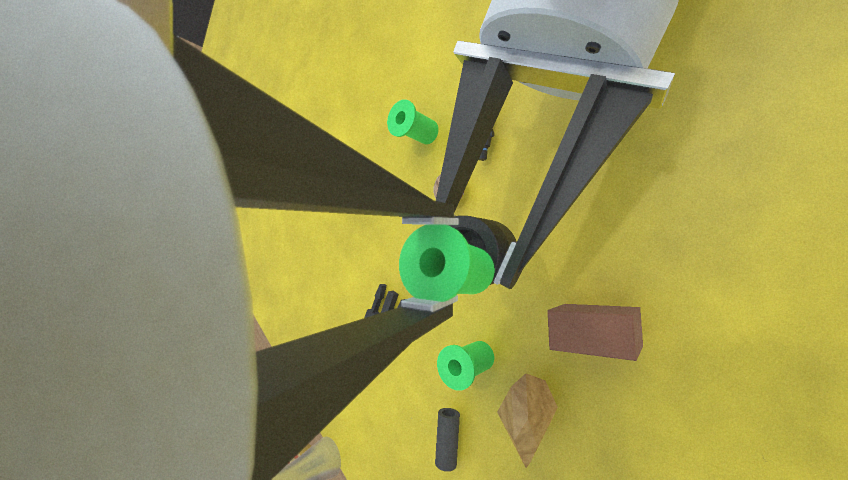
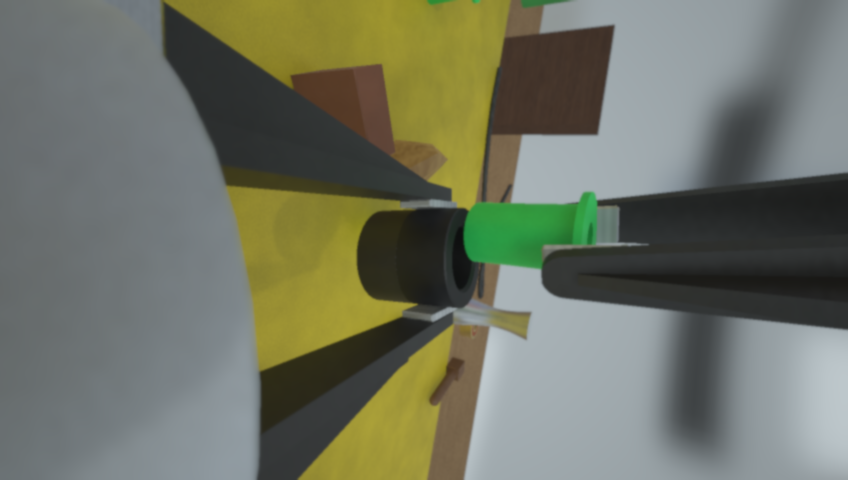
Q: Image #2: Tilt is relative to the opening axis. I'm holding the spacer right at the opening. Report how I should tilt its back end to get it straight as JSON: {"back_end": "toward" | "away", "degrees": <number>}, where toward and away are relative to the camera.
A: {"back_end": "away", "degrees": 7}
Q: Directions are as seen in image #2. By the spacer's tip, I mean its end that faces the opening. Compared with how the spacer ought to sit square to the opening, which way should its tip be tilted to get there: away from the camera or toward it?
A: Toward it
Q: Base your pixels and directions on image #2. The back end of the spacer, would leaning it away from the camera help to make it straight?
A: Yes
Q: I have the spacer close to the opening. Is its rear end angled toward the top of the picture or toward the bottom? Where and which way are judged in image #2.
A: Bottom
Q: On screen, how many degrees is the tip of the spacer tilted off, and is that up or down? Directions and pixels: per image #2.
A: 4°, up
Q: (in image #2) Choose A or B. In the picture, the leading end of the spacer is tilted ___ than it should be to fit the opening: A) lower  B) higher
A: B
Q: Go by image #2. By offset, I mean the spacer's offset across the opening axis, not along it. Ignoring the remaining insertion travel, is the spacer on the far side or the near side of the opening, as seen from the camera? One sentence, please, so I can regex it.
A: It is on the far side.
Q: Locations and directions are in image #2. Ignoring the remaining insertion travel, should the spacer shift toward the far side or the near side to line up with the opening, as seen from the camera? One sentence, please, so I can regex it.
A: It should shift toward the near side.
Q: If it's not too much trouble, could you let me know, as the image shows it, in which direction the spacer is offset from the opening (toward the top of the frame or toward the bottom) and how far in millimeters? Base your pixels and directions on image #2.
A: Toward the top of the frame, 8 mm
